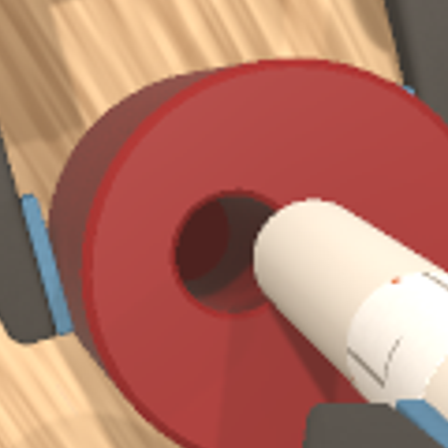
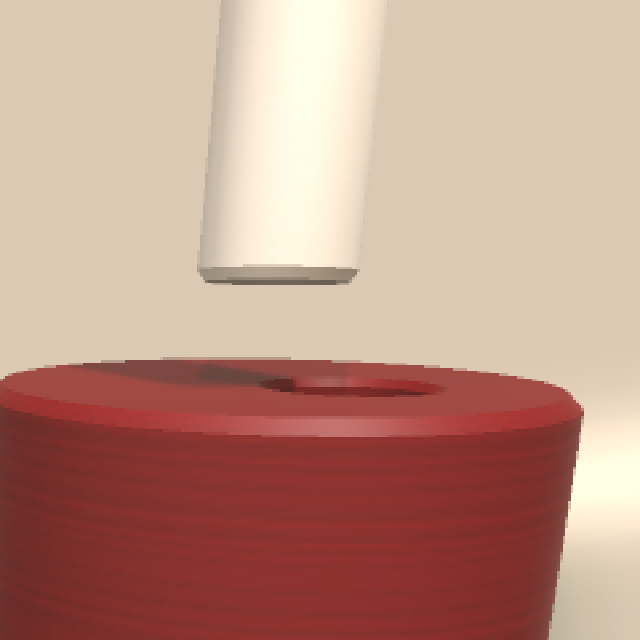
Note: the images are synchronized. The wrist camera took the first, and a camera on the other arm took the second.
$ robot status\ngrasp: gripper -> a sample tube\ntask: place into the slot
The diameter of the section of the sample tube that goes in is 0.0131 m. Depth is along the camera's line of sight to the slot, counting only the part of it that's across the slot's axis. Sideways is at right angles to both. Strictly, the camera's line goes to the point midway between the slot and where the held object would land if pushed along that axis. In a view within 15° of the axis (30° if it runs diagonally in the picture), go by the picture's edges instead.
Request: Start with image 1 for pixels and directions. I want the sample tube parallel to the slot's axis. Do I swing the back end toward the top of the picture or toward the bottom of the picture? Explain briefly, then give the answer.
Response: Tip at [309, 256]
50 mm back along its center line: [421, 346]
If it were straight, that would be at [431, 296]
The difference has a component of 50.4 px toward the bottom of the picture
At about 11.38 px/mm, that's 50.4 / 11.38 = 4.4 mm
Its back end leans asin(4.4 / 50) = 5° that way, so its tip points toward the top of the picture
So: up
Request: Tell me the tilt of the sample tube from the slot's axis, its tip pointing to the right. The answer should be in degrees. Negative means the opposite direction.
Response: +1
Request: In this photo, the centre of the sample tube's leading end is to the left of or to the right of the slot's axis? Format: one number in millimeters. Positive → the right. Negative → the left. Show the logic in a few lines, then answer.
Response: Tip at [309, 256], slot at [235, 254]
Gap along the axis ≈ 8.8 mm
Pushed straight in, it lands at [294, 251]
Its miss has a component of 58.4 px to the right
Scale that way ≈ 8.49 px/mm
Offset = 58.4 / 8.49 = 6.9 mm
So: +6.9
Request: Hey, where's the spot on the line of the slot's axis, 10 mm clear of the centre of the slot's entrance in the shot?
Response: [250, 261]
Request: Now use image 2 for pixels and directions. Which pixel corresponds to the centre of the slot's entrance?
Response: [350, 386]
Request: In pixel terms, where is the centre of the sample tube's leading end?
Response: [275, 282]
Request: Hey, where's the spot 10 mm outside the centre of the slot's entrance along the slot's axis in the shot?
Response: [362, 267]
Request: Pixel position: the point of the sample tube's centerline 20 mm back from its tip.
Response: [300, 34]
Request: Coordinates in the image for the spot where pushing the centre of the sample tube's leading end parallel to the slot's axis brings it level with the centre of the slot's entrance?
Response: [266, 385]
